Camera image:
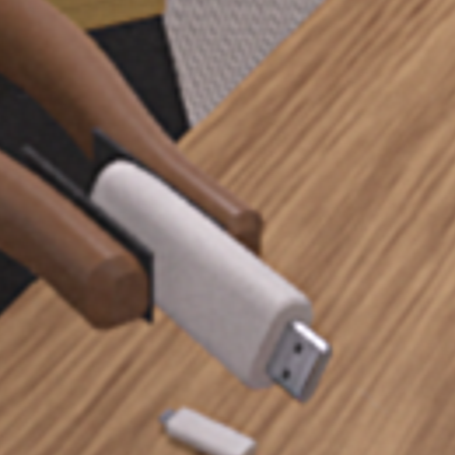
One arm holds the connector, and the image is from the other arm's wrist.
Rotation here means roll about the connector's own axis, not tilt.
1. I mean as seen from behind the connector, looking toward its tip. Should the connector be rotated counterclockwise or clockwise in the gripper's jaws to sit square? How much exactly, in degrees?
Clockwise, 25.6°

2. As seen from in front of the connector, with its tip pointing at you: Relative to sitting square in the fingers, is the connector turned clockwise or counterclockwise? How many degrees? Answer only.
Clockwise, 25.6°

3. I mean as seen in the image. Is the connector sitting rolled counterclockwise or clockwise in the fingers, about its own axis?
Clockwise

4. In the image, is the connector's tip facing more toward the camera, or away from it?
Toward
